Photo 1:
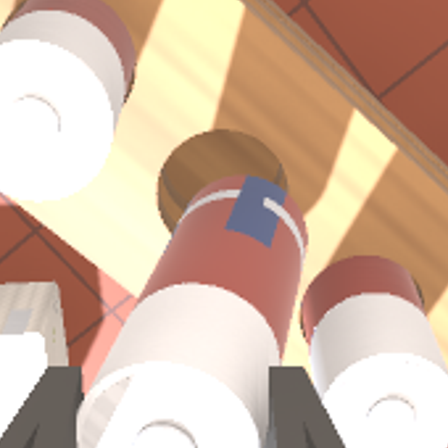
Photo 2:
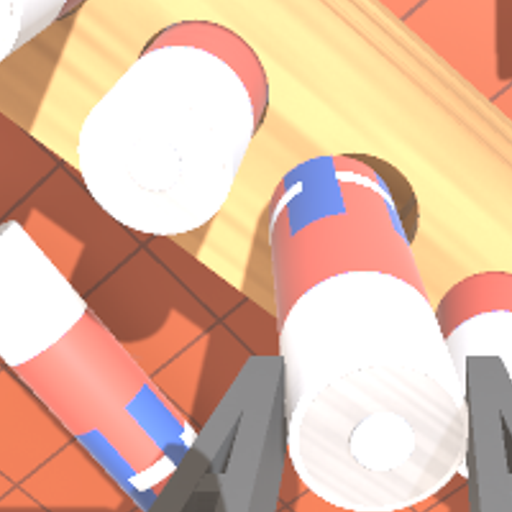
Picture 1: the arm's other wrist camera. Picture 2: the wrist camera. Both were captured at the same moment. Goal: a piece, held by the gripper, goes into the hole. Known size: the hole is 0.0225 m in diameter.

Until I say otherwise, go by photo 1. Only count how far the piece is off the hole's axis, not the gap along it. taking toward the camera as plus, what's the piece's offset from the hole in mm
-3.9 mm
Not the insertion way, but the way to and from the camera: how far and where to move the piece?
3.9 mm closer to the camera
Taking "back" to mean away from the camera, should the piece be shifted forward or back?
forward
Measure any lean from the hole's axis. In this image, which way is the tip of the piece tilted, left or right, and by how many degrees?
Right, 8 degrees
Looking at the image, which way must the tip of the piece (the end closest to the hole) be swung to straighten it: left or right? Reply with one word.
left
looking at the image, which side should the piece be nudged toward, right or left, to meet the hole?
left
